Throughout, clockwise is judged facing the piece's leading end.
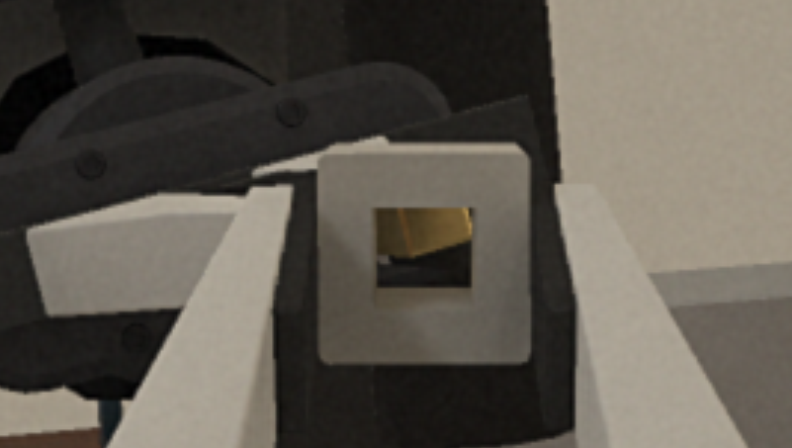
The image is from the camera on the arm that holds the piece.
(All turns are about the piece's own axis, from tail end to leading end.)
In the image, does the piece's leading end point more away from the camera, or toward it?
away
